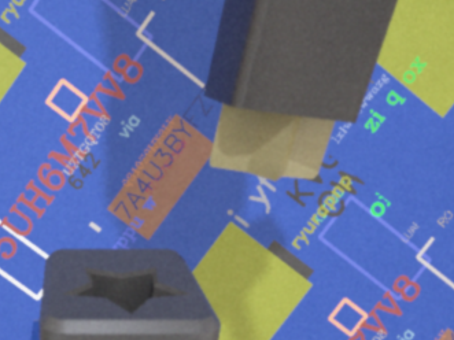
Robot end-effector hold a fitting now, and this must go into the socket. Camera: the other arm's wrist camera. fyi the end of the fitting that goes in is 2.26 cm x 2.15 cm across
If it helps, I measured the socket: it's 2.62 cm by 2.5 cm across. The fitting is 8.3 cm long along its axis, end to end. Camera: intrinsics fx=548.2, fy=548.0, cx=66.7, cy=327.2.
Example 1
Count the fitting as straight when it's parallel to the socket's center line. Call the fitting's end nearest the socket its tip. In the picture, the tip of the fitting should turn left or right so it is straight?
right
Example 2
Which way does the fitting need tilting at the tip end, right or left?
Right
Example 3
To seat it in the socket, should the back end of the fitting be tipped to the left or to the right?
left
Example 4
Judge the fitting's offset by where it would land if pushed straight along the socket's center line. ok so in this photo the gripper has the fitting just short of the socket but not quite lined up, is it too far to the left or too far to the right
too far to the right
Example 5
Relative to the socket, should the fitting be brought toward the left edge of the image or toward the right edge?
It should be brought toward the left edge.
